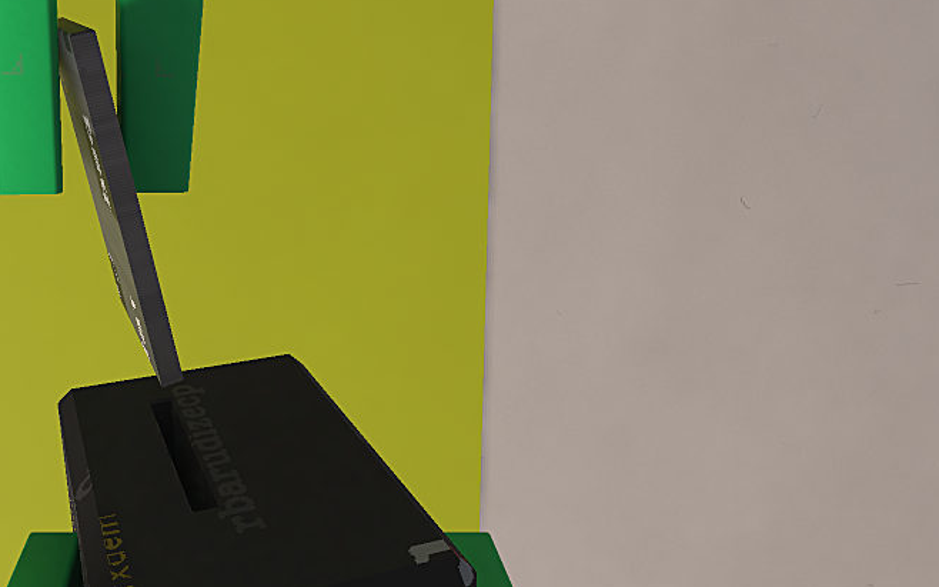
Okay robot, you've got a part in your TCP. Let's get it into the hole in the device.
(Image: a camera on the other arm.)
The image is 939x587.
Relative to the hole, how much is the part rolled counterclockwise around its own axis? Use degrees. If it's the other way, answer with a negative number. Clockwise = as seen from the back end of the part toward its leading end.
0.8
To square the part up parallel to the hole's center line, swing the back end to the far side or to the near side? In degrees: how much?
1.9° to the far side
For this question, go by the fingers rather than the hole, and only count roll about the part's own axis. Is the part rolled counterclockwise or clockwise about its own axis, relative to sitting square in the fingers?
Counterclockwise
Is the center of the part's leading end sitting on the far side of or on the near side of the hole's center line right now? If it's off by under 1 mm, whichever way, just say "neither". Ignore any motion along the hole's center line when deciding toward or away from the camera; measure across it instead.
Near side
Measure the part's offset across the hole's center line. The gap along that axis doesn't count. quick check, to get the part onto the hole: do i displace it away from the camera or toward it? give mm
away from the camera, 3 mm
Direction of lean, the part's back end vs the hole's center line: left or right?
Left
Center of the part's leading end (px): (148, 335)
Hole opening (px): (180, 447)
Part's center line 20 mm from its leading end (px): (99, 151)
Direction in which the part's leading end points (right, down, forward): [0.19, 0.91, 0.36]
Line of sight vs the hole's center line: 59.9°
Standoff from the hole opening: 1.5 cm
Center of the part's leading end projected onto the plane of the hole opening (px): (159, 464)
